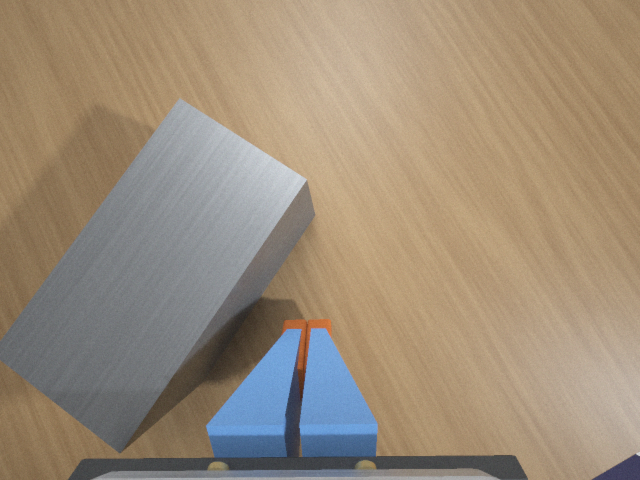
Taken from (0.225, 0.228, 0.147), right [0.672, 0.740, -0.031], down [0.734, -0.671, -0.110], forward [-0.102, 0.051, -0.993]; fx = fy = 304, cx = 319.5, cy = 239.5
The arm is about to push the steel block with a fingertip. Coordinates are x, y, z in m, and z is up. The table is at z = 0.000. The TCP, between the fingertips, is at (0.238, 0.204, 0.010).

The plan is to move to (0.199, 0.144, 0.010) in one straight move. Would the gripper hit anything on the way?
Yes
